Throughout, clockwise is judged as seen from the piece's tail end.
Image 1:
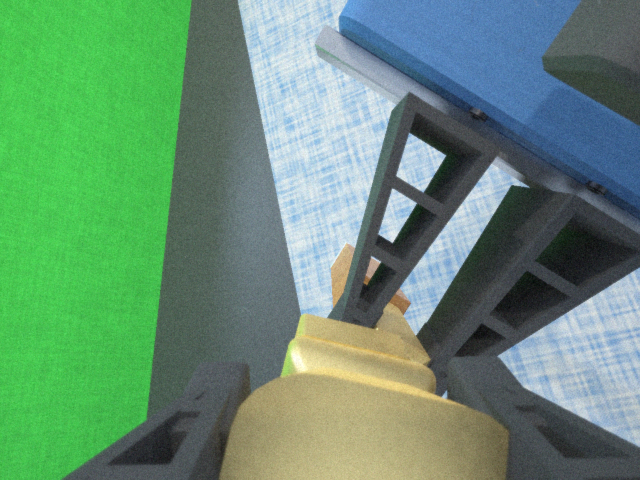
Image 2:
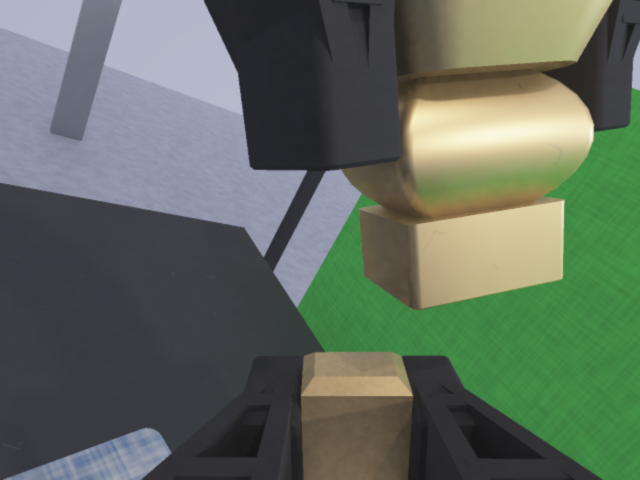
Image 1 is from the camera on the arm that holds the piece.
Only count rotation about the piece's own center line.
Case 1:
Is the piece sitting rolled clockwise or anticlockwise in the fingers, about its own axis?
Clockwise
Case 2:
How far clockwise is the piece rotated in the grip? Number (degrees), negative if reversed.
+15
